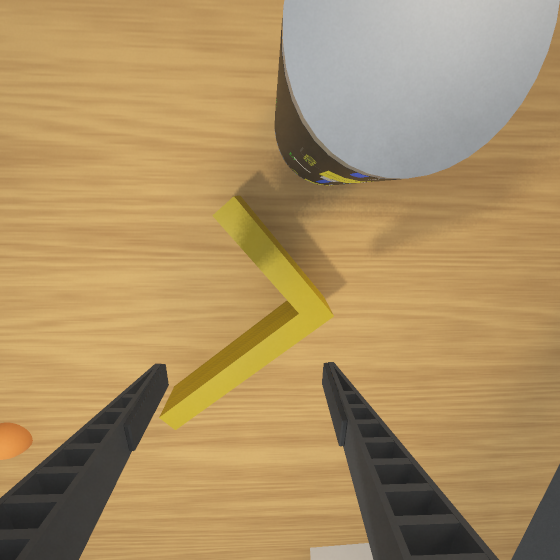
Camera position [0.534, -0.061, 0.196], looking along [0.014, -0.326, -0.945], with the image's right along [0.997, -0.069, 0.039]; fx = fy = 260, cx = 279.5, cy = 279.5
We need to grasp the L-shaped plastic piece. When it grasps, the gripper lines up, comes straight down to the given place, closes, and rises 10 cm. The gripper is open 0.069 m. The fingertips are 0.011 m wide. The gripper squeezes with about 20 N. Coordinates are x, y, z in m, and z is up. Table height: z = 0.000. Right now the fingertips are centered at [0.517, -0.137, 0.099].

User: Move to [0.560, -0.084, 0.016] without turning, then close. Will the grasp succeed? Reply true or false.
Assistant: false

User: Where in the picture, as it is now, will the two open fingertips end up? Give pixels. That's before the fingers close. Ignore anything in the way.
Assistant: [259, 222] and [359, 224]

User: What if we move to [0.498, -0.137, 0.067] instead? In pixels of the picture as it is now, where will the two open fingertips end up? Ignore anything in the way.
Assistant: [154, 339] and [278, 338]

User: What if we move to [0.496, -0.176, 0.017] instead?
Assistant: [189, 348] and [277, 348]

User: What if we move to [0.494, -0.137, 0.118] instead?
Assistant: [86, 413] and [271, 410]

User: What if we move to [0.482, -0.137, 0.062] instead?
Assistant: [131, 336] and [251, 335]

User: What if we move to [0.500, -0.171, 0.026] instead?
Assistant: [190, 348] and [282, 347]

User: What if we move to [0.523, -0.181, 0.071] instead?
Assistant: [209, 402] and [323, 401]

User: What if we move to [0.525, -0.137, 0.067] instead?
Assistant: [203, 335] and [325, 334]

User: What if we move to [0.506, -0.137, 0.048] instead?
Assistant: [179, 321] and [289, 321]
